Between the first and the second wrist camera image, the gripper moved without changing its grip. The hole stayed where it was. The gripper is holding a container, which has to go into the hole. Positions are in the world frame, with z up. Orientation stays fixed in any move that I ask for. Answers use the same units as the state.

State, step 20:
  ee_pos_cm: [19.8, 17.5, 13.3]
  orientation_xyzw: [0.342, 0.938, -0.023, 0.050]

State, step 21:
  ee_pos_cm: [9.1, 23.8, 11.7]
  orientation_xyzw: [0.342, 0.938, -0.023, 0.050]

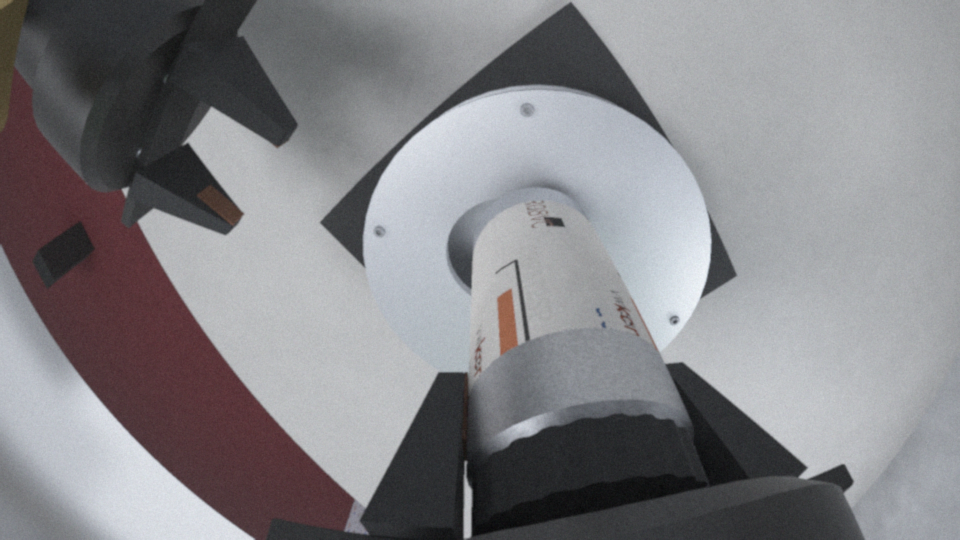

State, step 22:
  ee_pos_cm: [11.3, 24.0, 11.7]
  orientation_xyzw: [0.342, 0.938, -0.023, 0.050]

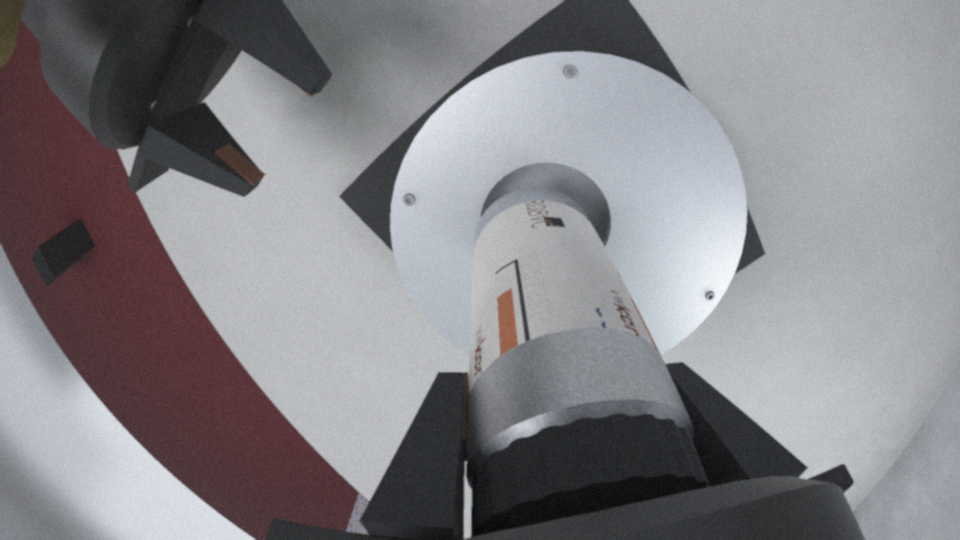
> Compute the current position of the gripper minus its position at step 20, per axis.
[-8.5, 6.5, -1.6]

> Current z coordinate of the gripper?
11.7 cm
